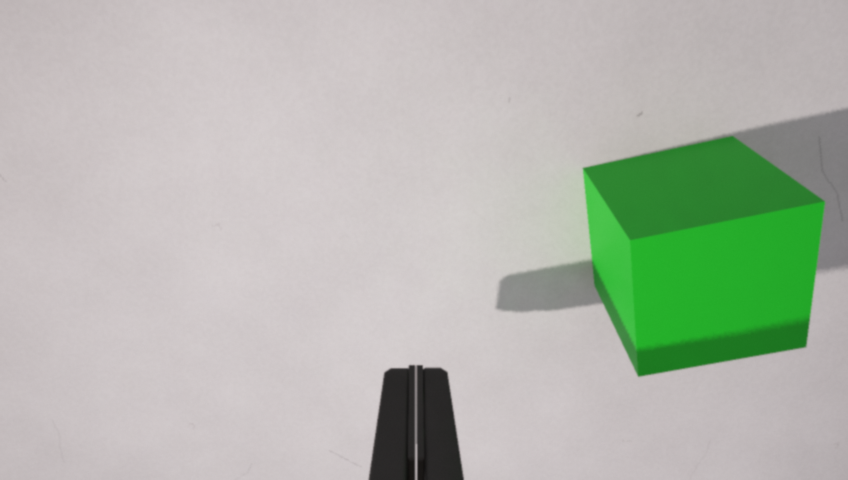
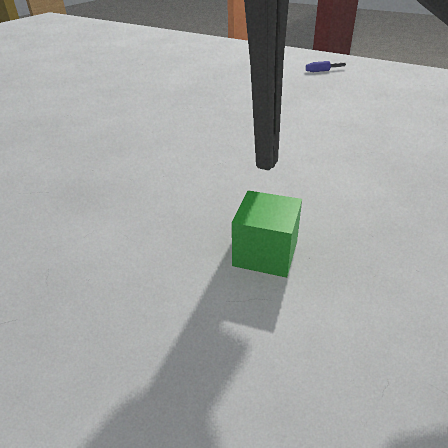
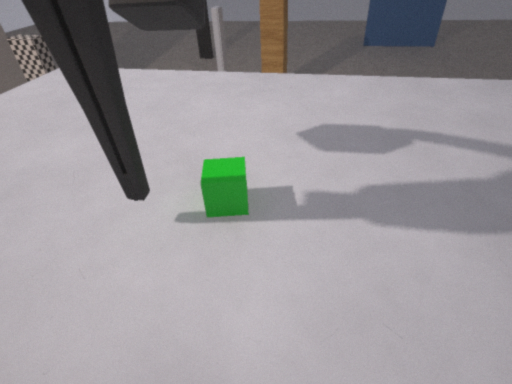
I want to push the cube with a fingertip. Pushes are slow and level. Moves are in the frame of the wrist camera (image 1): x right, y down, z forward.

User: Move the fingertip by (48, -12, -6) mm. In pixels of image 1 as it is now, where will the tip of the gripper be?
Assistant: (702, 316)

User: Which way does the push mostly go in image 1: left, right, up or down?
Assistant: right

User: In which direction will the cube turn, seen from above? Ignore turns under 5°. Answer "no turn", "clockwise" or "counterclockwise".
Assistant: counterclockwise

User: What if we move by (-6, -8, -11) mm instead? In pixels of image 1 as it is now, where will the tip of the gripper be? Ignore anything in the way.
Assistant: (375, 349)
